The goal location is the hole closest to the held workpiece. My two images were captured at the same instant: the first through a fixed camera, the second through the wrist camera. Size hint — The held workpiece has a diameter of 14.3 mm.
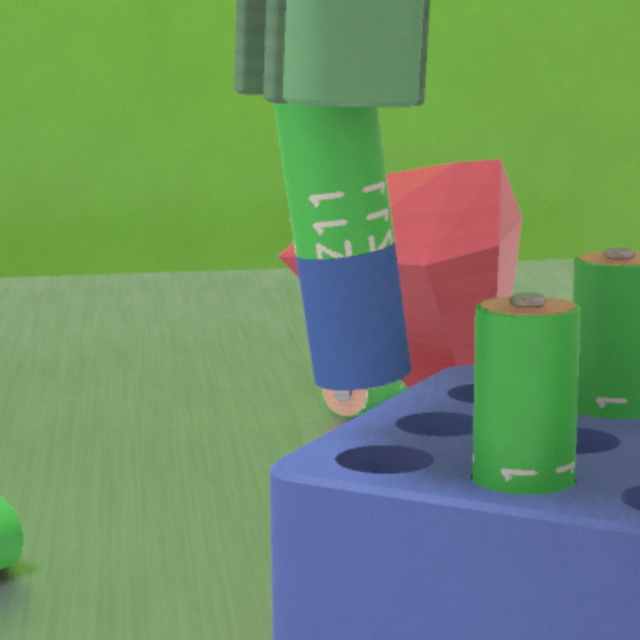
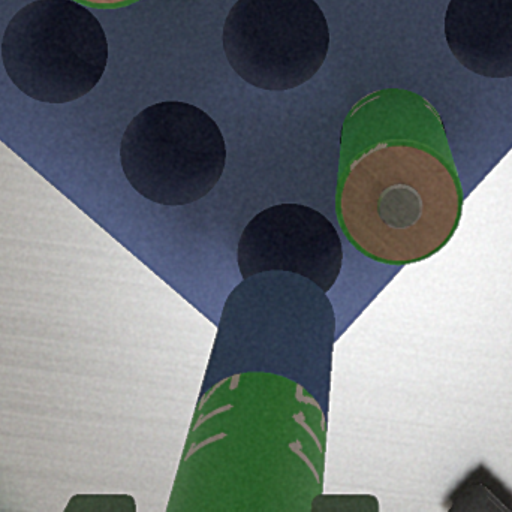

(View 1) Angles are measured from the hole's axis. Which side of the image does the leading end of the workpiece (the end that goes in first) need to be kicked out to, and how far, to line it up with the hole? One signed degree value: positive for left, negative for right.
8°
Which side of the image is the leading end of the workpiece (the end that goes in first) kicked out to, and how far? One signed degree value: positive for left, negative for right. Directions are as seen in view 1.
-8°
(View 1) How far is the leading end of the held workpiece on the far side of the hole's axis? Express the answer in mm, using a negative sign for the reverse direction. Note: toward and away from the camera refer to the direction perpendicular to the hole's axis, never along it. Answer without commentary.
-0.6
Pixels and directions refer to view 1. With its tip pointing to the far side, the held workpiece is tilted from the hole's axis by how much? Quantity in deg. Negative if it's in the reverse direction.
+2
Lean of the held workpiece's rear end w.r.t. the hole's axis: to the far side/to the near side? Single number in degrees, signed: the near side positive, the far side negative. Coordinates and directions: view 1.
+2
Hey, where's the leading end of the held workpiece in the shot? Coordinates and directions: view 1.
[363, 377]
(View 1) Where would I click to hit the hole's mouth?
[384, 459]
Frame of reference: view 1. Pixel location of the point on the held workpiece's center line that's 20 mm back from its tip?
[344, 243]
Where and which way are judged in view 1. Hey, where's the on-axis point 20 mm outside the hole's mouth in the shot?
[384, 326]
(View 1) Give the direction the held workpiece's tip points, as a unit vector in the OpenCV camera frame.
[0.15, 0.95, 0.26]
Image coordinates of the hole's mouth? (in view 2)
[289, 255]
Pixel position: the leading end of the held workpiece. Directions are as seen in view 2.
[278, 320]
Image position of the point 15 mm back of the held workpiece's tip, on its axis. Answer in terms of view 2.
[263, 403]
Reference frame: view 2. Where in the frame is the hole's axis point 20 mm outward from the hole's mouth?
[275, 324]
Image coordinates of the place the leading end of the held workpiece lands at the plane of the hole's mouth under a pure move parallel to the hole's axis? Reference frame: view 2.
[287, 277]
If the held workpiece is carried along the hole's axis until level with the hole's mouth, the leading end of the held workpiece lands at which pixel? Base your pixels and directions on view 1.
[363, 460]
